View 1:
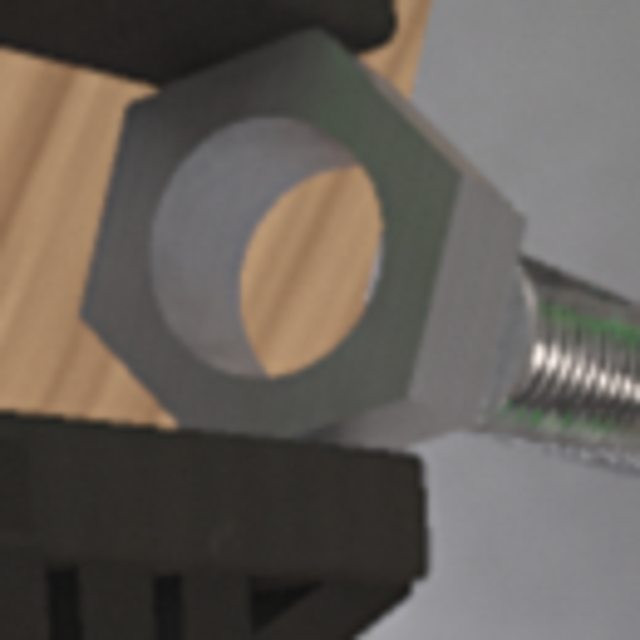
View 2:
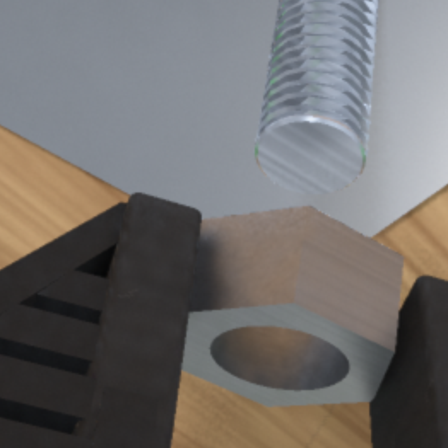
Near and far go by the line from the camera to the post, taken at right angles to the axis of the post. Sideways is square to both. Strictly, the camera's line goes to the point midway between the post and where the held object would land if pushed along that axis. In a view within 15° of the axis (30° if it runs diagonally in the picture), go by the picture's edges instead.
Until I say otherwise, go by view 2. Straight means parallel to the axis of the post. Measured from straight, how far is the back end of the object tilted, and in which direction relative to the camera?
7°, away from the camera
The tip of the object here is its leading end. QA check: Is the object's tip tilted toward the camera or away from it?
The tip is tilted 7° toward the camera.
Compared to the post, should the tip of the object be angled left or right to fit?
Left.
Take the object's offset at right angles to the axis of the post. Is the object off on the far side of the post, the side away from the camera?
Yes
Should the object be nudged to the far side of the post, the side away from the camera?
No
